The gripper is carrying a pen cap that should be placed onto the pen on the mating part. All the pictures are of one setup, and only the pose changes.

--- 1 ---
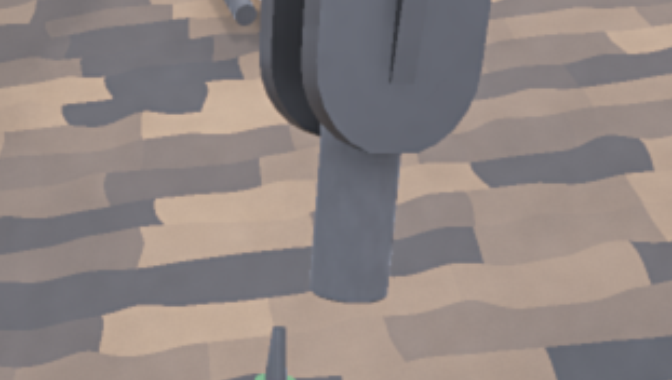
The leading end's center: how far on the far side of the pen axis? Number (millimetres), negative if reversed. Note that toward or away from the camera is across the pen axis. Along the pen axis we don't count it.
+3
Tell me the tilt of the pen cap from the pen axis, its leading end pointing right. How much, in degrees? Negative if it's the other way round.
0
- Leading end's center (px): (348, 292)
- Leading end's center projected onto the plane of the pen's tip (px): (345, 327)

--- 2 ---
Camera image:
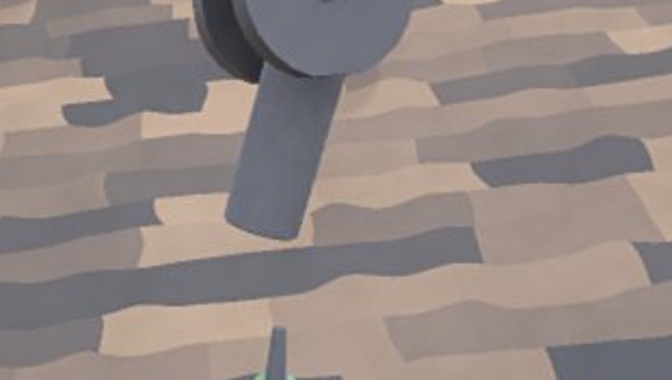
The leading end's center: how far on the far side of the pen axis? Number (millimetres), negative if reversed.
+4
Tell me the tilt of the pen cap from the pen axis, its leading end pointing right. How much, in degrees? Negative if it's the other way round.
-12
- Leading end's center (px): (260, 227)
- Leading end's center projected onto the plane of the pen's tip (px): (254, 317)

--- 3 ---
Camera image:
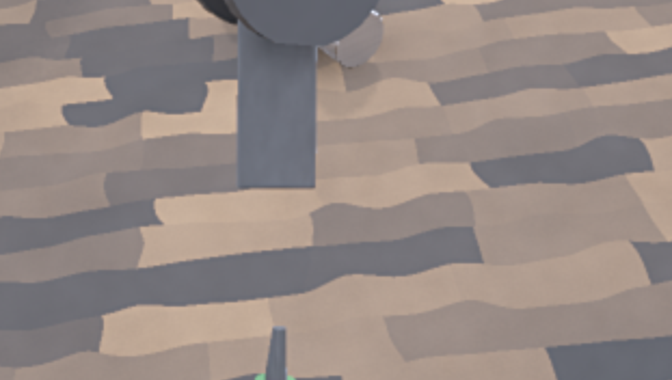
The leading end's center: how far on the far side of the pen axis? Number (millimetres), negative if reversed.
+4
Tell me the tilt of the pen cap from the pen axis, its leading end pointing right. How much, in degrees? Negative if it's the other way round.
+3
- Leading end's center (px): (276, 189)
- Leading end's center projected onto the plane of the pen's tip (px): (267, 318)

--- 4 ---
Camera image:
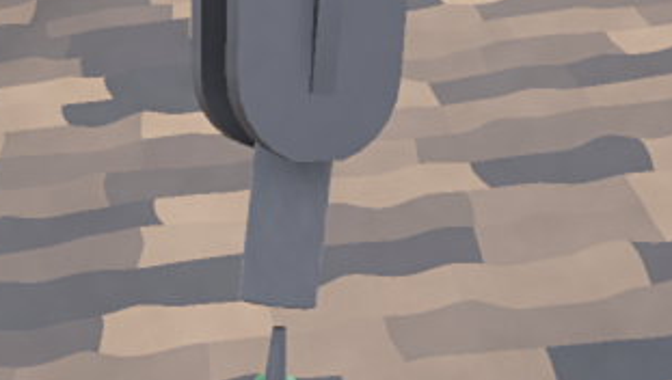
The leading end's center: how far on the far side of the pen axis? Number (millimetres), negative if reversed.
+1
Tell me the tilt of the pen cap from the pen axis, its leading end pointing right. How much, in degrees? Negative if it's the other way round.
-2
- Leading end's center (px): (277, 303)
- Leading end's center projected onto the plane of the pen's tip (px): (275, 324)

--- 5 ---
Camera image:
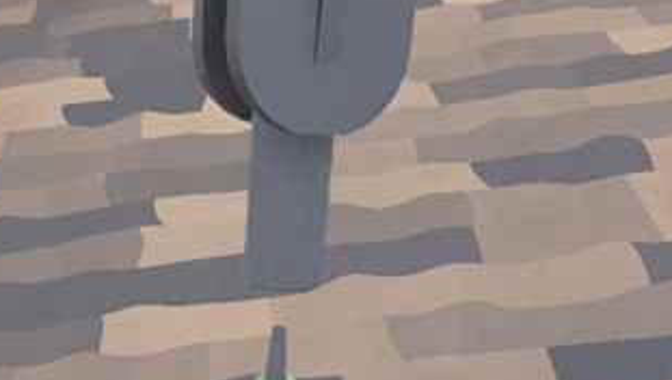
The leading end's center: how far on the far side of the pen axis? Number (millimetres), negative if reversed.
0
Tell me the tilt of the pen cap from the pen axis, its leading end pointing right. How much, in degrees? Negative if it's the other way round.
0
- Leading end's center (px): (282, 282)
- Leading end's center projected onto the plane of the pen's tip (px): (279, 327)

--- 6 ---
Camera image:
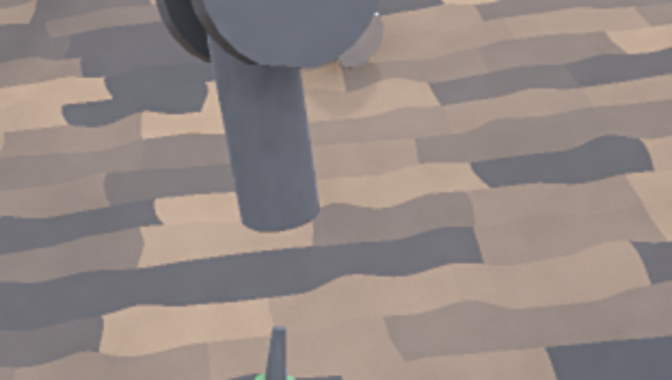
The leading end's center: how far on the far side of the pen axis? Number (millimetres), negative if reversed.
+2
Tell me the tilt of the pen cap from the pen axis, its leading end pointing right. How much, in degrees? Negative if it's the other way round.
+12
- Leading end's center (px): (280, 215)
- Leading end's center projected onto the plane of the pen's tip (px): (273, 323)

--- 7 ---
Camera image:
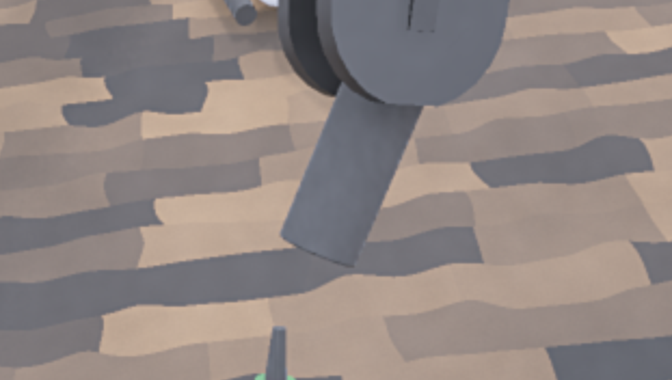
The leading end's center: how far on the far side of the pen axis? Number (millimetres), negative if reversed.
-2
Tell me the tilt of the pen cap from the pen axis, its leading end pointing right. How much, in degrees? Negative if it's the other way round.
-18
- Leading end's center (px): (316, 251)
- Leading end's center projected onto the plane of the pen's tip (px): (310, 335)

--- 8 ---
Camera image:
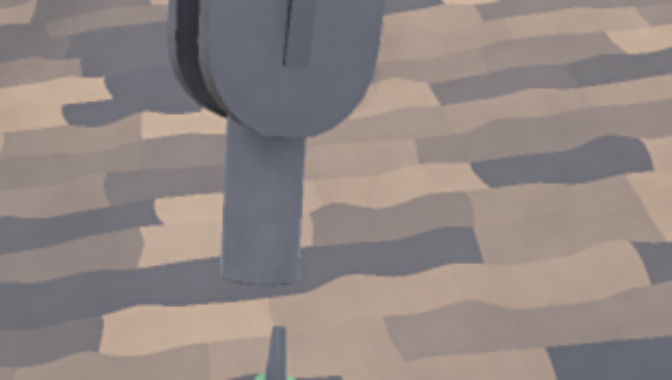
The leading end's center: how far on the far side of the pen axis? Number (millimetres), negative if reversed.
+2
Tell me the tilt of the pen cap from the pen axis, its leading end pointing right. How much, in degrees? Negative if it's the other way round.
+1
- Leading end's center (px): (259, 278)
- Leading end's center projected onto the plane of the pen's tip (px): (256, 321)
